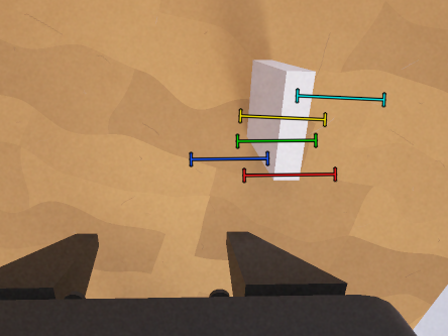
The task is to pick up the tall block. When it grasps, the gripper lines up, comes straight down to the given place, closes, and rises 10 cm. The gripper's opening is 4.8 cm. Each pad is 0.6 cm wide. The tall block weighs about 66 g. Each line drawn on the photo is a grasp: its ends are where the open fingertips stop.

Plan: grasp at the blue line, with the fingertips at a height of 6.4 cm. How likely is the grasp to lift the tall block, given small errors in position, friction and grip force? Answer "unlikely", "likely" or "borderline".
unlikely
